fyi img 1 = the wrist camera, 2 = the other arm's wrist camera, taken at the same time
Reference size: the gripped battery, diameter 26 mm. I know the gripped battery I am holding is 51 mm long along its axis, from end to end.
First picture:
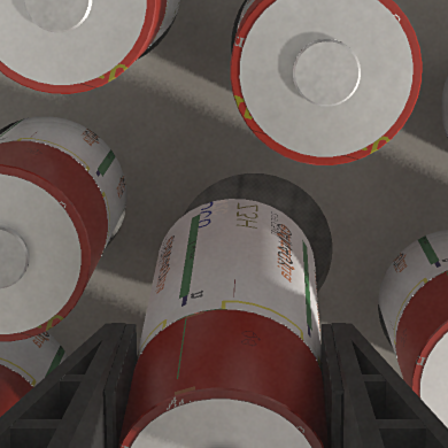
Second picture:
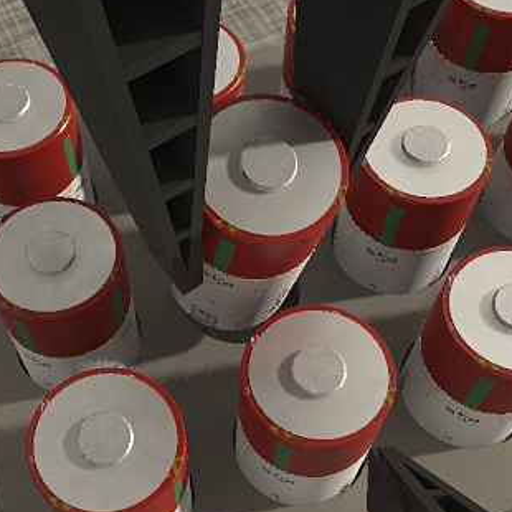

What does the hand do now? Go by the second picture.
Tilt the gripped battery's rear end 6.5 deg left and 10.0 deg away from the camera, pivoting on its tip. Move the gripped battery 2.3 mm right and 1.8 mm away from the camera. Then slide it straight in.
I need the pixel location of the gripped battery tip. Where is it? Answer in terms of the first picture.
(236, 268)
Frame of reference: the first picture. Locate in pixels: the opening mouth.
(253, 249)
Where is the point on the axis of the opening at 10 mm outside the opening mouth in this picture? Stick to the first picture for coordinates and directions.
(253, 267)
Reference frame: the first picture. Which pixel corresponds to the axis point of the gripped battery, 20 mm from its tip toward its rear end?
(231, 337)
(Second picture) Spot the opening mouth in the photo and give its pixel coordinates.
(238, 287)
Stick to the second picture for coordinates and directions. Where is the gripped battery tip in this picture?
(228, 271)
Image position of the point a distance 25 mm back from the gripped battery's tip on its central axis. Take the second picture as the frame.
(245, 226)
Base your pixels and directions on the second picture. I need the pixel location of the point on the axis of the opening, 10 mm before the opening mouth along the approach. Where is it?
(239, 265)
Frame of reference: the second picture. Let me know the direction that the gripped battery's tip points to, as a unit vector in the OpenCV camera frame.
[-0.07, 0.30, 0.95]
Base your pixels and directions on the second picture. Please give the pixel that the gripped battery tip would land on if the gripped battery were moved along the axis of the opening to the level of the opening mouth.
(228, 294)
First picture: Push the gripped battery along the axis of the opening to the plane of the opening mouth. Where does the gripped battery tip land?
(237, 249)
